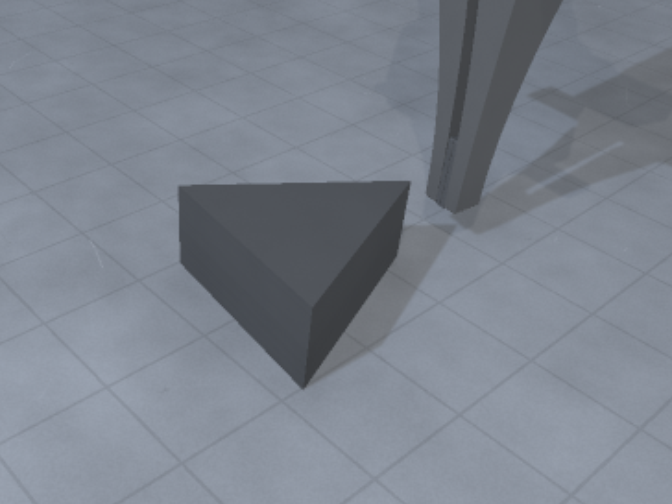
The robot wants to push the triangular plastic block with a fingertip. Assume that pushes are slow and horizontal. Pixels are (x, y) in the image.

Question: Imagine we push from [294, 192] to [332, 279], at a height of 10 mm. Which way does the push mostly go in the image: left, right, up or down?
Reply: down

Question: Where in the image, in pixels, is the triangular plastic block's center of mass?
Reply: [297, 259]

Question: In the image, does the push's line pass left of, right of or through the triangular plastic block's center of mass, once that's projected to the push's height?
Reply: Right of it

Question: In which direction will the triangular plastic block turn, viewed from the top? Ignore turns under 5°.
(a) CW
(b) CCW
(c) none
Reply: a
